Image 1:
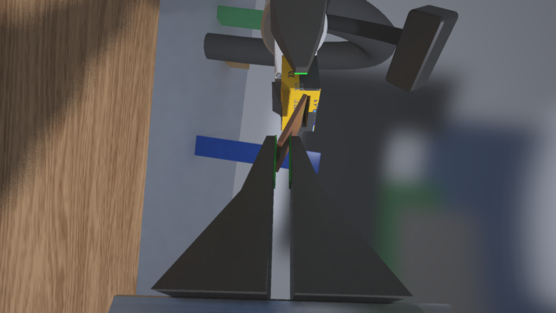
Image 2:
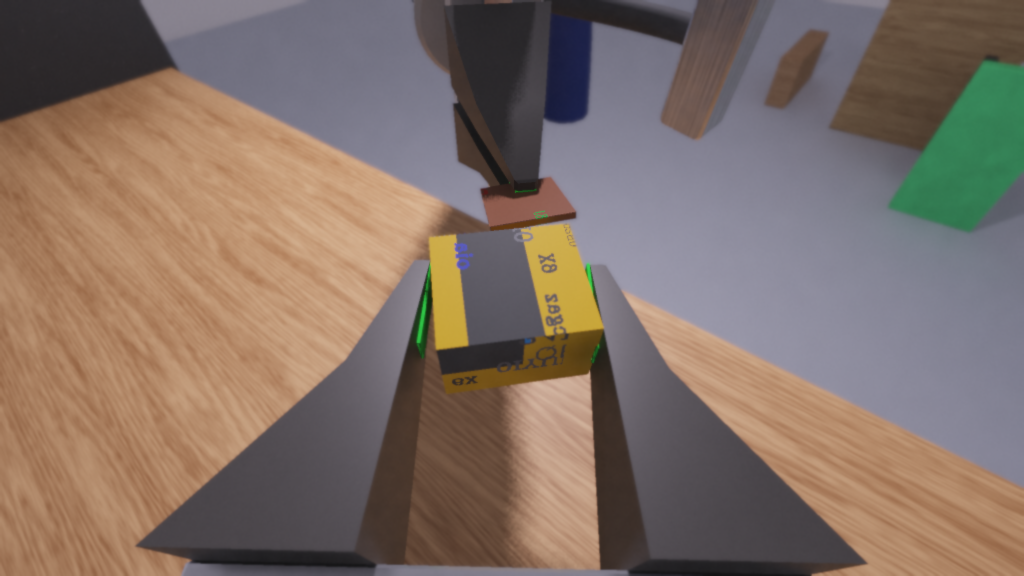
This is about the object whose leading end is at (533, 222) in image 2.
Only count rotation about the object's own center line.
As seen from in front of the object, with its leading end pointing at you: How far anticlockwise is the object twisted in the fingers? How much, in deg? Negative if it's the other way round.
4.8
